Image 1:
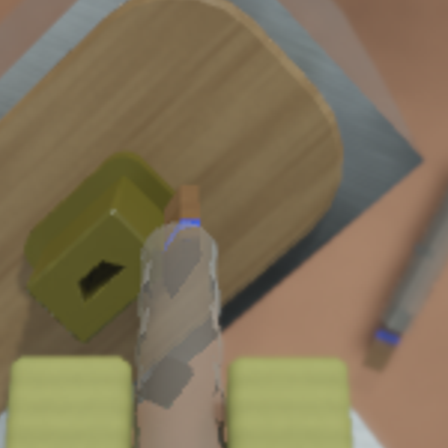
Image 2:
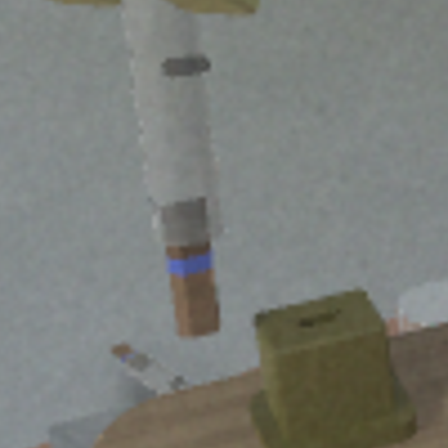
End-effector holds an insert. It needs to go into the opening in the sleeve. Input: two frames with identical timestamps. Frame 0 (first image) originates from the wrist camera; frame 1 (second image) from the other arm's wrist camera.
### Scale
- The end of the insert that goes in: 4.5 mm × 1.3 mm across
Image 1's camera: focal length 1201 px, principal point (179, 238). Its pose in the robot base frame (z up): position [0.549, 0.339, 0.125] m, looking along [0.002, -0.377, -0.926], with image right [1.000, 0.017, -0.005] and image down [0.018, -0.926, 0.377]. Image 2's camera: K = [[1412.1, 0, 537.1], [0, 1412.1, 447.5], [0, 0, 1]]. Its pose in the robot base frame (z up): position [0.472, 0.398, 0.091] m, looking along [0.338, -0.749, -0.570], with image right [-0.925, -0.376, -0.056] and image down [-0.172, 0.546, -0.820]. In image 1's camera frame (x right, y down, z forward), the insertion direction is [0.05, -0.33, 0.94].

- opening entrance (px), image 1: (97, 279)
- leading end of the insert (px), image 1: (179, 199)
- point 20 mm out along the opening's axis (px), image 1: (66, 372)
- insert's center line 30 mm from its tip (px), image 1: (179, 408)
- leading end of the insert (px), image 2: (203, 333)
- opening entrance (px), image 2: (318, 318)
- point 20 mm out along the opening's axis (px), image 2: (291, 133)
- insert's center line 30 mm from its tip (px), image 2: (160, 11)
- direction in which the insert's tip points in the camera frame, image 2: [0.01, 0.88, 0.47]
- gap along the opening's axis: 2.0 mm
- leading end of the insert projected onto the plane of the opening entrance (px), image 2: (206, 350)
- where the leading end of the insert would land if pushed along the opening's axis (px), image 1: (180, 193)
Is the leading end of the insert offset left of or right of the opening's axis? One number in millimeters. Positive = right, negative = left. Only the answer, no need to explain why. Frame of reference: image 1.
5.3
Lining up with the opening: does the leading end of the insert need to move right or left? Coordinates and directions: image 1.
left
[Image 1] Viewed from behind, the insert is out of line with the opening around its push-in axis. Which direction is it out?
Counterclockwise
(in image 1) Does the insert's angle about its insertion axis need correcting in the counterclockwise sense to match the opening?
No.
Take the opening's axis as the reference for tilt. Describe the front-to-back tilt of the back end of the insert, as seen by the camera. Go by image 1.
Leaning away from the camera
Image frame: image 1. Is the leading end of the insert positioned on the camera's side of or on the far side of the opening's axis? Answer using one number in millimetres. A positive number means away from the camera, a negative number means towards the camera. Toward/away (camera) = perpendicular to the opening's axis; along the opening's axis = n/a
-10.2
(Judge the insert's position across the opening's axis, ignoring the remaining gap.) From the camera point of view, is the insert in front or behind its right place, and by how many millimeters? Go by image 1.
In front, 10.2 mm
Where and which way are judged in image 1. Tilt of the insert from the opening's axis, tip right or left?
left
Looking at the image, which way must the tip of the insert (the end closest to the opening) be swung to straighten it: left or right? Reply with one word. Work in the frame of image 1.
right
